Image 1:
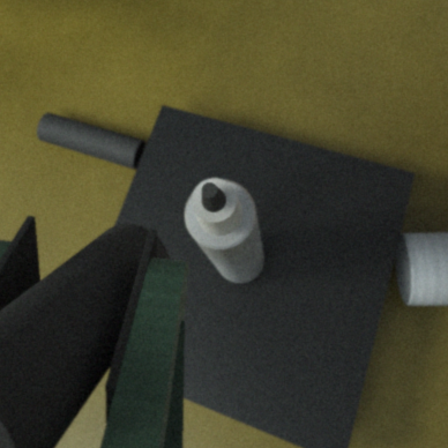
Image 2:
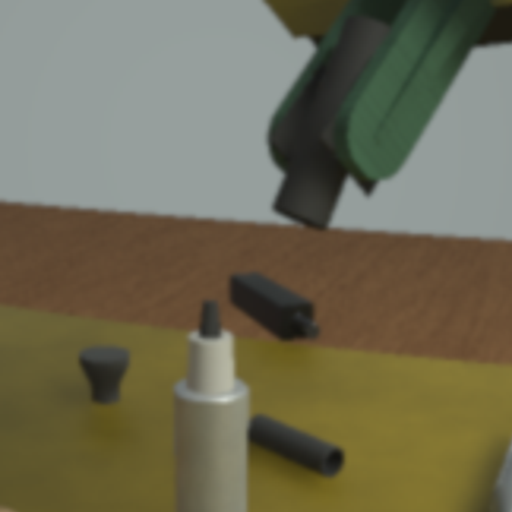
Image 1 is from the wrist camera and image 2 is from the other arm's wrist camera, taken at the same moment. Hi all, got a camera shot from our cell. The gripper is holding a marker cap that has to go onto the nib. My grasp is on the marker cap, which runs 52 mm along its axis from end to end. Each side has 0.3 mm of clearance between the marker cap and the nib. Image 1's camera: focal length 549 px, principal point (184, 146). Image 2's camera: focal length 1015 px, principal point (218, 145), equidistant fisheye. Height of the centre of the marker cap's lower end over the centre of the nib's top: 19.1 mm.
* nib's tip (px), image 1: (209, 189)
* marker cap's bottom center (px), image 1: (130, 263)
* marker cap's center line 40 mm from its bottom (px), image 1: (13, 386)
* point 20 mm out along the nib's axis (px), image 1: (196, 160)
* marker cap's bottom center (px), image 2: (298, 220)
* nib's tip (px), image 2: (210, 301)
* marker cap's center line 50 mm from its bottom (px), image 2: (370, 35)
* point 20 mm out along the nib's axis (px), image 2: (209, 220)
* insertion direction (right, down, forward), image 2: [0.00, 0.99, 0.12]
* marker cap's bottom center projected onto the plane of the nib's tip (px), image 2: (297, 296)
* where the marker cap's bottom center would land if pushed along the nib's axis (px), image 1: (153, 276)

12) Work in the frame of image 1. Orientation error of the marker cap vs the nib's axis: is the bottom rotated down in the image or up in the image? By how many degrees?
up, 26.8 degrees

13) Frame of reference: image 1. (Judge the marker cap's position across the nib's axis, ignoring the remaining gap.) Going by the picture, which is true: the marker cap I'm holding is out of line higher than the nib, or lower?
lower

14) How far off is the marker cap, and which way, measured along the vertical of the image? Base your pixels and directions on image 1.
18 mm toward the bottom

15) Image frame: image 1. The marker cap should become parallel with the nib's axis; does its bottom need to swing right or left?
left

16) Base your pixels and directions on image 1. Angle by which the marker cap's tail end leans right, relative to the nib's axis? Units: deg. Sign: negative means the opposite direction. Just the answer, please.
-4.3
